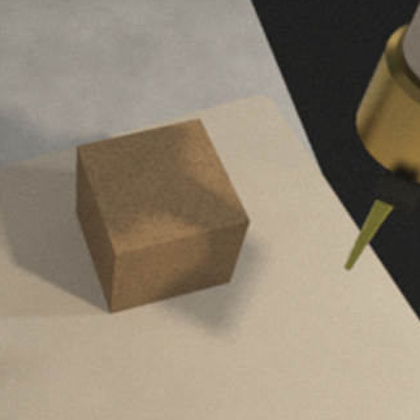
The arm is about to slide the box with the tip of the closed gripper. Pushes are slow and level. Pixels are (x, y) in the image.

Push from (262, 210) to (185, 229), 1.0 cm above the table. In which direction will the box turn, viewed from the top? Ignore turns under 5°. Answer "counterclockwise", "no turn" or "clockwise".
no turn
